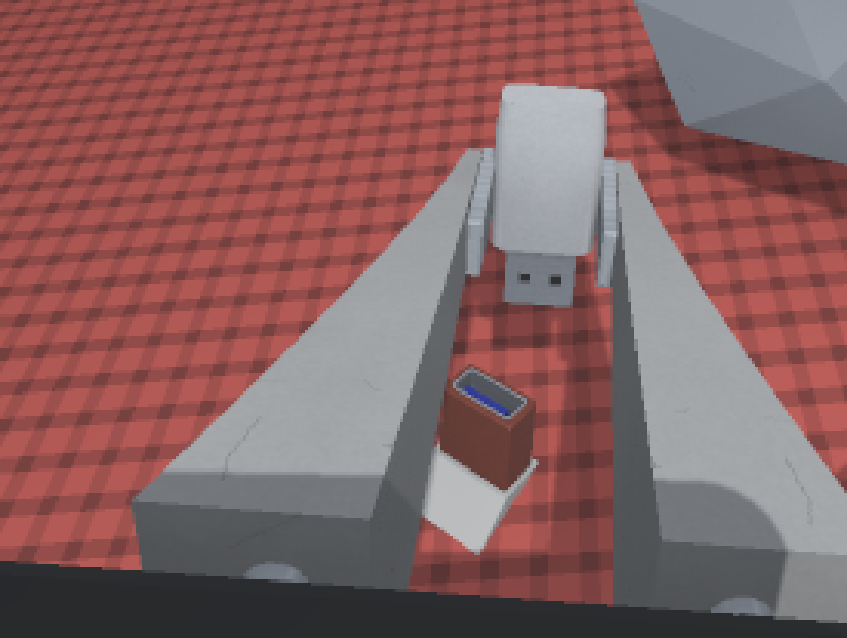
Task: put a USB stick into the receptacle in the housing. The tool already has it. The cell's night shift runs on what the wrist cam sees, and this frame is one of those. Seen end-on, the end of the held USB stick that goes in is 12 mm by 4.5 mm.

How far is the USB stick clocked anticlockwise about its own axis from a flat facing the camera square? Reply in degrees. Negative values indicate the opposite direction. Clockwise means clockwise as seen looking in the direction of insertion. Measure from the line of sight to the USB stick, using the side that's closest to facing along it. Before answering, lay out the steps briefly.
Across its tip, its midline runs from (504,294) to (571,299)
Square to the camera, that would run from (504,295) to (571,299)
So it's rolled about 0°
=> 0

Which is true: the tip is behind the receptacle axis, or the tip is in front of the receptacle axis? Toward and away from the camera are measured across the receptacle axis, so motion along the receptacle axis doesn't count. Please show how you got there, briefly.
Tip at (538,297), receptacle at (489,393)
Gap along the axis ≈ 19.1 mm
Pushed straight in, it lands at (531,380)
Its miss has a component of 14.8 px away from the viewer
Scale that way ≈ 4.06 px/mm
Offset = 14.8 / 4.06 = 3.6 mm
=> behind

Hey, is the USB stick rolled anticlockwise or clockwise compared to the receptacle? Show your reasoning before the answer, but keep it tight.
Across its tip, its midline runs from (504,294) to (571,299)
Matched to the receptacle, that would run from (511,283) to (566,311)
So it's rolled about 32° anticlockwise
=> anticlockwise

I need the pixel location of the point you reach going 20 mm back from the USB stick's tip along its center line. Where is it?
(545,201)

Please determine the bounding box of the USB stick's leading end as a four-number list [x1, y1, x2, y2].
[503, 286, 572, 308]

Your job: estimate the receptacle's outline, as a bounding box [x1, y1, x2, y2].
[454, 370, 524, 418]

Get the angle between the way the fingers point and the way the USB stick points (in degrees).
90
